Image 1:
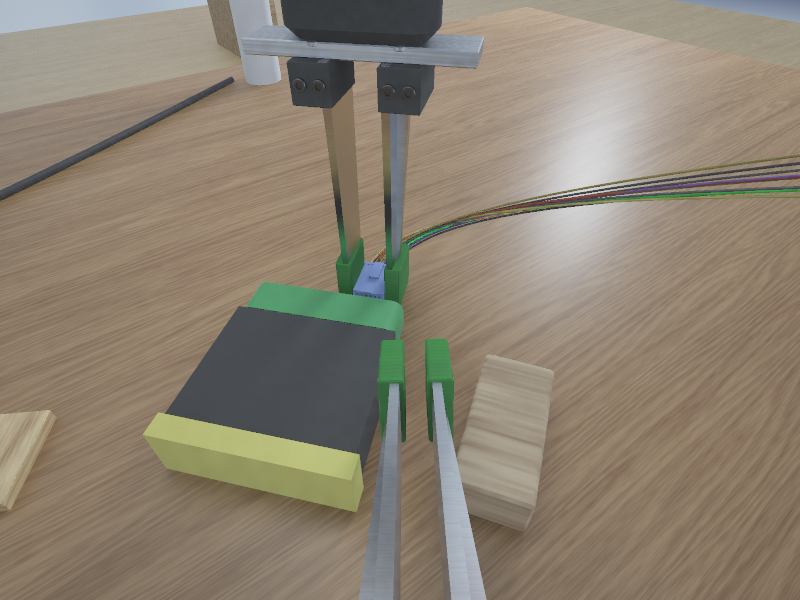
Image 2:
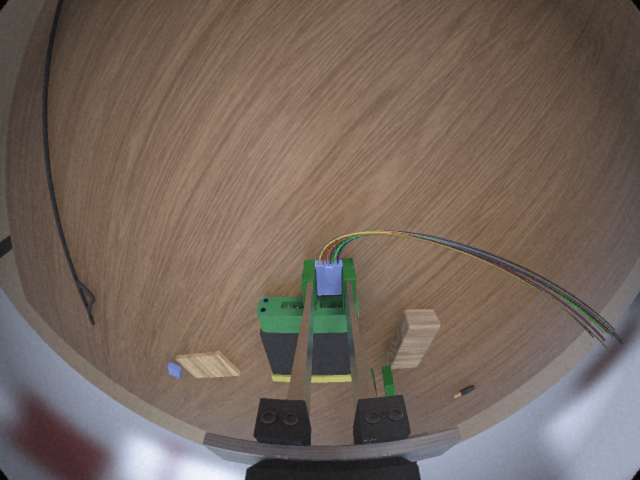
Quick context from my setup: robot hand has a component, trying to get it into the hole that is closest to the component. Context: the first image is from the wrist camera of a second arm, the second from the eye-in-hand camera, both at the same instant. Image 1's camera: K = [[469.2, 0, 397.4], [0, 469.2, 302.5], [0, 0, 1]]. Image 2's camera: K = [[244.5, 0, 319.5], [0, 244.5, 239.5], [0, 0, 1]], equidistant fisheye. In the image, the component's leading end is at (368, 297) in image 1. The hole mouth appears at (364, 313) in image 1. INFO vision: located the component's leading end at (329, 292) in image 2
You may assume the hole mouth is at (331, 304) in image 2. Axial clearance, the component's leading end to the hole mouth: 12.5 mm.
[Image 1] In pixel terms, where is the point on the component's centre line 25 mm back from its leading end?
(379, 269)

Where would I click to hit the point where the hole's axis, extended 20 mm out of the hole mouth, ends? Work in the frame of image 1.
(374, 288)

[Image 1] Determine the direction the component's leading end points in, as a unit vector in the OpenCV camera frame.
[-0.22, 0.67, -0.71]

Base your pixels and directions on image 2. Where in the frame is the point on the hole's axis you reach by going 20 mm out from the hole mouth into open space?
(331, 284)

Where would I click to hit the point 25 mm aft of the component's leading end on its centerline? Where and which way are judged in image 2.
(328, 264)

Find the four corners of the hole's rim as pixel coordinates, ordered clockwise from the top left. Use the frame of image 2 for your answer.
(319, 301), (343, 300), (343, 307), (319, 308)

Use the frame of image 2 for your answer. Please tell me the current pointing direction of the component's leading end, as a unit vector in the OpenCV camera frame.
[0.04, 0.89, 0.46]

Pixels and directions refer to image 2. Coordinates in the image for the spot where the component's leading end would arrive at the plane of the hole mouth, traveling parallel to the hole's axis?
(329, 304)

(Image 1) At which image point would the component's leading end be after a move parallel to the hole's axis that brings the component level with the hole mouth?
(362, 313)

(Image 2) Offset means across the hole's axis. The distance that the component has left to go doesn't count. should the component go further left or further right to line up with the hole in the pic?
further right

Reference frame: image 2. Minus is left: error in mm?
-1.3 mm

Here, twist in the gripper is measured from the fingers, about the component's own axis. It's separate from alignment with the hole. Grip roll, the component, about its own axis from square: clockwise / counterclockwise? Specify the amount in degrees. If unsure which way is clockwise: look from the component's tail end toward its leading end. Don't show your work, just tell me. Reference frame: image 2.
0°
